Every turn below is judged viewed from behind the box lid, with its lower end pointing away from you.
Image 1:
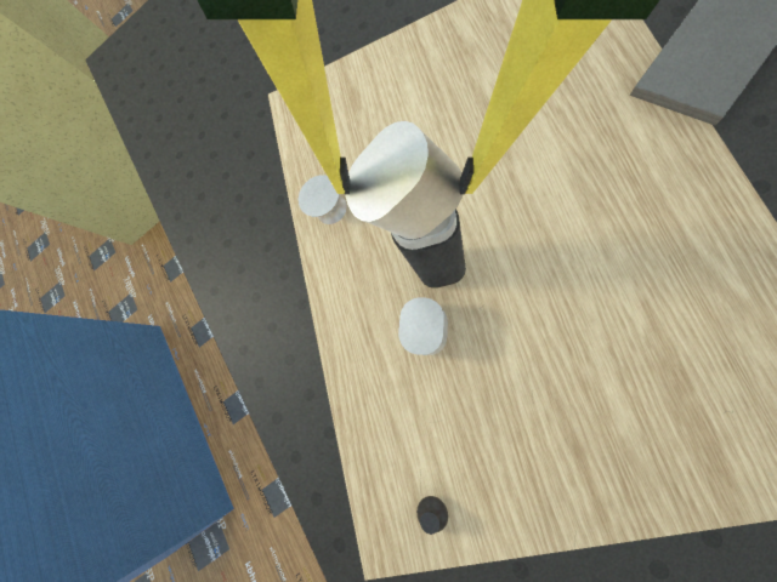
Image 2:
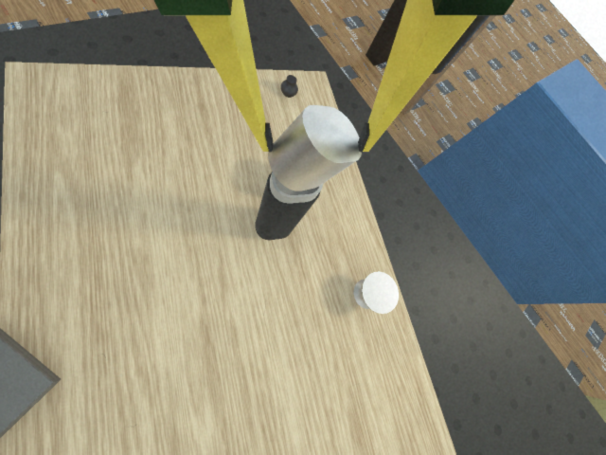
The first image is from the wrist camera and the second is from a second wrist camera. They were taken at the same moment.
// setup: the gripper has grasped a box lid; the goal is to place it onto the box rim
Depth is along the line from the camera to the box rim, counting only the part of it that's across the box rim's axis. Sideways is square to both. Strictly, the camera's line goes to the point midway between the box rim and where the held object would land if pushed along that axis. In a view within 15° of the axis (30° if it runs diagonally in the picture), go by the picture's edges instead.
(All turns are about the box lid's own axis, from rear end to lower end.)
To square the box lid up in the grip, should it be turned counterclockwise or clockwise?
Clockwise
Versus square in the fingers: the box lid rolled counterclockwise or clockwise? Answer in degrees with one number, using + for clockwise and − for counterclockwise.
-30
